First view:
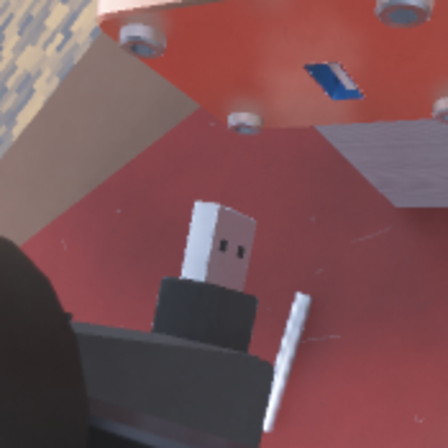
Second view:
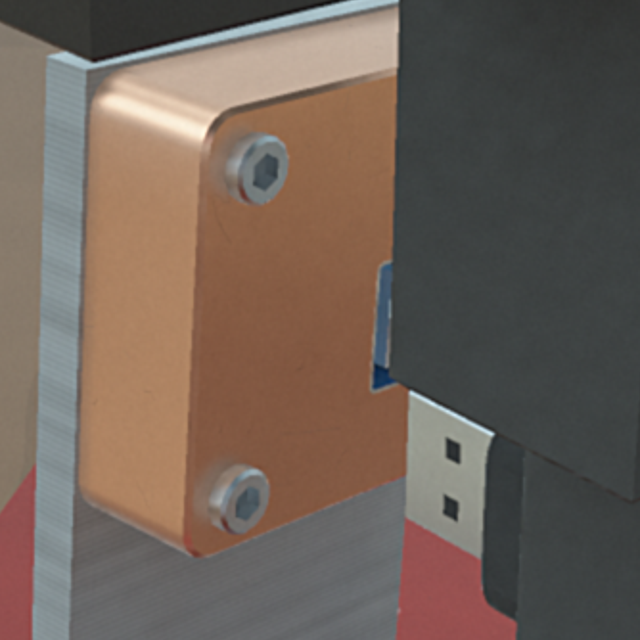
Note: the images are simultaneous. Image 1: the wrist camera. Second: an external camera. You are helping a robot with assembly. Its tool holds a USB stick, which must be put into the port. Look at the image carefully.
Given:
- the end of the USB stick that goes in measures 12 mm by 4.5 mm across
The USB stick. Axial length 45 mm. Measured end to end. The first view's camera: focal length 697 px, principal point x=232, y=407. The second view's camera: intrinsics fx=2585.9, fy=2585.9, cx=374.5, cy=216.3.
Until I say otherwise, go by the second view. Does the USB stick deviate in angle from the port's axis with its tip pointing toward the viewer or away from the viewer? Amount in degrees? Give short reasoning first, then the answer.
If it were straight, the USB stick would be seen about 55° from end-on
It's seen about 50° from end-on
Its tail end leans 55 - 50 = 5° toward the viewer, so its tip points away from the viewer
So: Away, 5°
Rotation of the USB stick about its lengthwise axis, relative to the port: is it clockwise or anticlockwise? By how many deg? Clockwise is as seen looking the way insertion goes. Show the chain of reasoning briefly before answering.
Across its tip, its midline runs from x=423, y=509 to x=427, y=382
Matched to the port, that would run from x=419, y=510 to x=430, y=380
So it's rolled about 4° anticlockwise
So: Anticlockwise, 4°
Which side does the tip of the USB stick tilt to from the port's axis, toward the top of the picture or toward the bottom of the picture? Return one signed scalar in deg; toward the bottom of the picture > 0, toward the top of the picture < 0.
-3
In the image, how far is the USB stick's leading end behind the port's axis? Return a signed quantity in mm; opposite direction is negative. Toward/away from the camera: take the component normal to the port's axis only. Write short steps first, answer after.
The second view: tip at x=425, y=446, port at x=393, y=323
The first view: tip at x=227, y=211, port at x=335, y=82
Let g be the gap along the axis, d the offset away from the second view's camera, and s the offset downward in the second view
s ≈ 8.9 mm
In the second view it looks 6.3 mm out along the axis: 0.8 g + 0.6 d - 0.01 s = 6.3
In the first view it looks -14.4 mm across the axis (right is positive): 0.99 d - 0.12 s = -14.4
Solving: g = 18.1 mm, d = -13.5 mm
So: -13.5
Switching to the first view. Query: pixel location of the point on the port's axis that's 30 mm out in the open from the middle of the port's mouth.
x=310, y=290
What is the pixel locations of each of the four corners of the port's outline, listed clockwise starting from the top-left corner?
x=303, y=65, x=337, y=61, x=364, y=97, x=333, y=99
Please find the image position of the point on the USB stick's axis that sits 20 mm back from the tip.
x=203, y=335
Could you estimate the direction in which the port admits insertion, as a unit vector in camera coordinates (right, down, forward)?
[0.11, -0.99, -0.06]
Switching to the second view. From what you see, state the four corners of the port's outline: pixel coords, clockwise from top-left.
x=380, y=266, x=416, y=254, x=406, y=378, x=371, y=391
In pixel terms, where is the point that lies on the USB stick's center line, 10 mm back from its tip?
x=508, y=490
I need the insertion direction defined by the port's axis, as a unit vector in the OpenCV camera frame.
[-0.74, -0.27, 0.62]
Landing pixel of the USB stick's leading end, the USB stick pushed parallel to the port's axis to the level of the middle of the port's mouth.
x=271, y=379
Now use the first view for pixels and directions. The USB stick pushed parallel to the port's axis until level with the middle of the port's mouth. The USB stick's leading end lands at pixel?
x=240, y=94
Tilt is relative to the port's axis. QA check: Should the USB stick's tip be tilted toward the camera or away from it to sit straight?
The tip should be tilted 3° away from the camera.
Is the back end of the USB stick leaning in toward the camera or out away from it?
away
